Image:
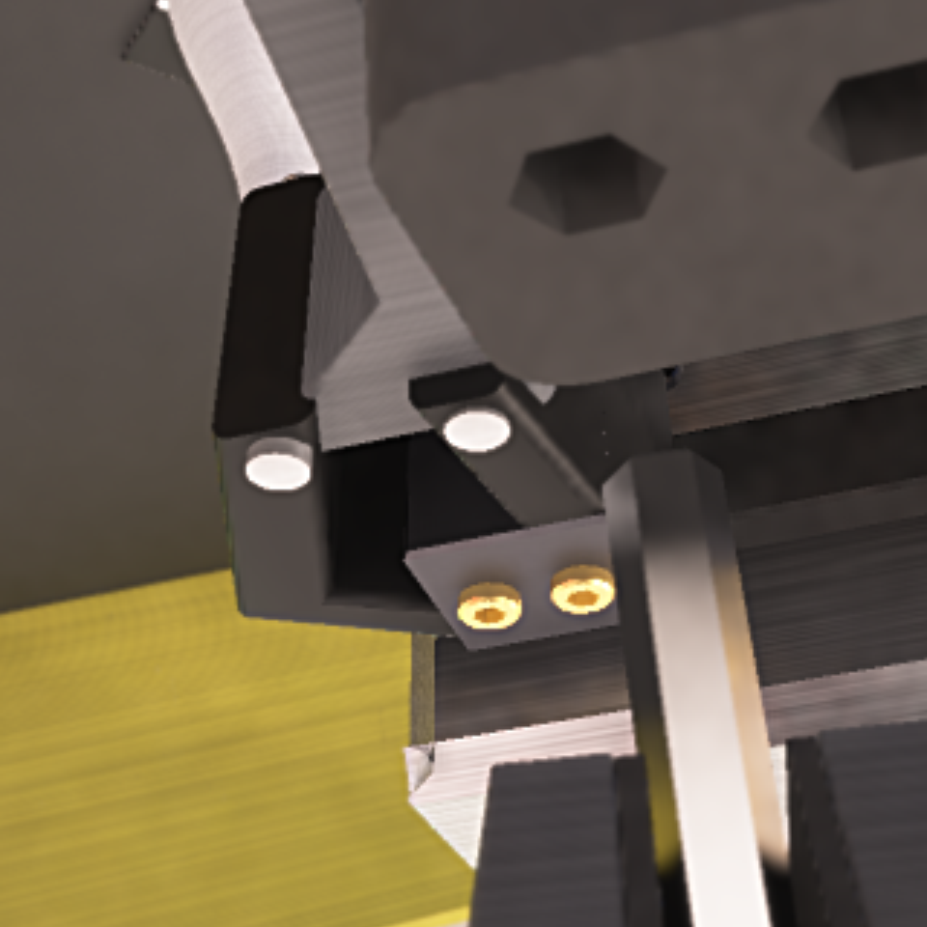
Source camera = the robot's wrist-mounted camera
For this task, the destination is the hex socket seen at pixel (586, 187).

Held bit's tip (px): (660,471)
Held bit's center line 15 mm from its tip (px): (697,714)
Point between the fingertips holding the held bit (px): (724,896)
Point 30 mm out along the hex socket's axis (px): (659,832)
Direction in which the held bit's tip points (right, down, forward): [-0.12, -0.88, 0.46]
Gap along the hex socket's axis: 4 mm
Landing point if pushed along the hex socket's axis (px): (653,414)
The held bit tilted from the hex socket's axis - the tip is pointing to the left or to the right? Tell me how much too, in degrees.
1° left
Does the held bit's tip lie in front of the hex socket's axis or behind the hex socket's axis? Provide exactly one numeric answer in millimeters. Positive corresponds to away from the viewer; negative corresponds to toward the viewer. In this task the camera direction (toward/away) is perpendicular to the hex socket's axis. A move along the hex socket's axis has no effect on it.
23
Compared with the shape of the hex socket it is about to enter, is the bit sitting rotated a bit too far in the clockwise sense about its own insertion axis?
Yes
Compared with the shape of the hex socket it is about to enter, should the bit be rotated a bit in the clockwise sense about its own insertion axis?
No
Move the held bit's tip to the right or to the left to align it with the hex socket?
Left
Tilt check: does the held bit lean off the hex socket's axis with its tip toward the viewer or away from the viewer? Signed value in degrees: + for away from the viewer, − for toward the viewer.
0
